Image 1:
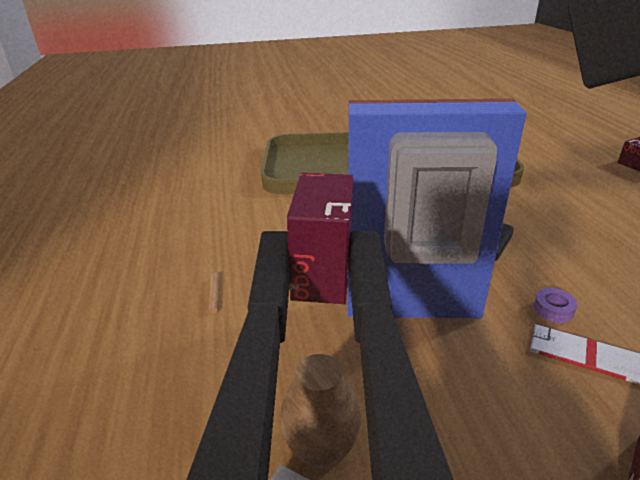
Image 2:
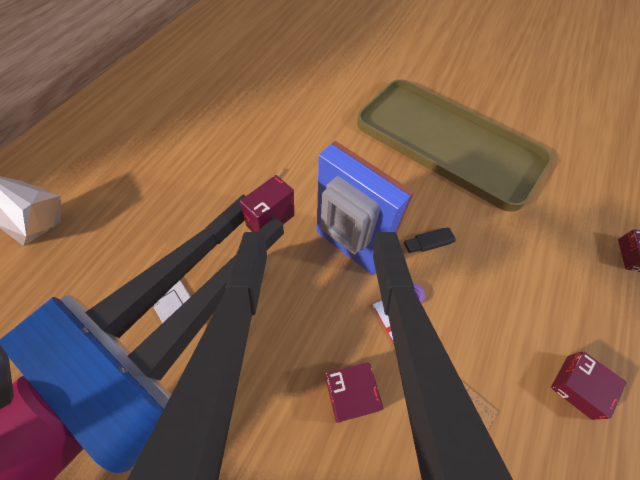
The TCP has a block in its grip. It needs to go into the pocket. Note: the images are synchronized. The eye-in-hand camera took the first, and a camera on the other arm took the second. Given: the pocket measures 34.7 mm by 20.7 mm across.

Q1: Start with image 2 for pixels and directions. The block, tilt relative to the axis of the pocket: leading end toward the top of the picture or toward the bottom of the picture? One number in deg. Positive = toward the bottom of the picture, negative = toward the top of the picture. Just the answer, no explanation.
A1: 3
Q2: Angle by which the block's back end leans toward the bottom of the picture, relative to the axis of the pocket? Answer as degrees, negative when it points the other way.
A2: -3
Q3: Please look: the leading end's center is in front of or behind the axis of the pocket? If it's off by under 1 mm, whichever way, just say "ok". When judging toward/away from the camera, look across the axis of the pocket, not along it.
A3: Behind
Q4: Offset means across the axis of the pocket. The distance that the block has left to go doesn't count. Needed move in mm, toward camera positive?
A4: 13.5 mm
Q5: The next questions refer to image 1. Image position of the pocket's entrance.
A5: (440,212)
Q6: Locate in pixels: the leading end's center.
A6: (326,212)
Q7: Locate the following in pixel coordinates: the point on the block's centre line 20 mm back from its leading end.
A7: (321,241)
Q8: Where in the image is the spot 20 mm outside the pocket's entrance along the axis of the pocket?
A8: (449,239)
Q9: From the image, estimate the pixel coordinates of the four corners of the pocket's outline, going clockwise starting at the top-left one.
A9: (417,172), (473,171), (460,248), (410,248)
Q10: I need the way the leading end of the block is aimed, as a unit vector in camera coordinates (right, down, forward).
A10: [0.10, -0.53, 0.84]
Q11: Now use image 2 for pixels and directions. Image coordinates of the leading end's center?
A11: (286,195)
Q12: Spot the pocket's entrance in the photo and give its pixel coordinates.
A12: (339,225)
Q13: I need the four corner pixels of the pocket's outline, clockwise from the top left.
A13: (330,203), (353,220), (348,244), (328,229)
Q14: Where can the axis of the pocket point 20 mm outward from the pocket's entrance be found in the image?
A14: (321,242)
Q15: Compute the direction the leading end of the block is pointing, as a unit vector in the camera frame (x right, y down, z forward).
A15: [0.70, -0.60, 0.38]
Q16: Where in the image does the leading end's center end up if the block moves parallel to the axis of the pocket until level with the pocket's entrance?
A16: (295,187)
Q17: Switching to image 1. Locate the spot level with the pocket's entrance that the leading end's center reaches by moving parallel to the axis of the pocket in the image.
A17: (327,200)
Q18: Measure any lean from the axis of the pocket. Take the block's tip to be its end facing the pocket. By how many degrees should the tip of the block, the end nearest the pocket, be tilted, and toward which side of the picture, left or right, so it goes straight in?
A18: 3° to the left
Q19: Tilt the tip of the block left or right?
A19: Left
